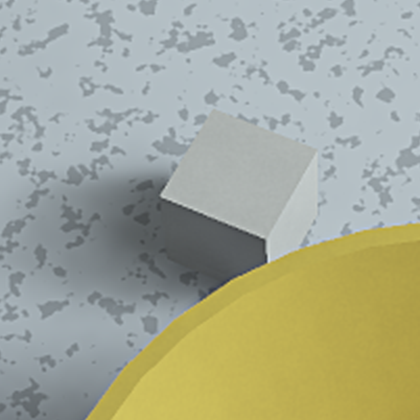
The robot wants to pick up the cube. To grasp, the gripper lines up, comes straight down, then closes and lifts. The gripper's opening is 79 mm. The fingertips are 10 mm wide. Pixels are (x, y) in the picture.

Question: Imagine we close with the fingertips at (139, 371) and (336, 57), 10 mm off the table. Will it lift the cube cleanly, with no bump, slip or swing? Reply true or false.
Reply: true
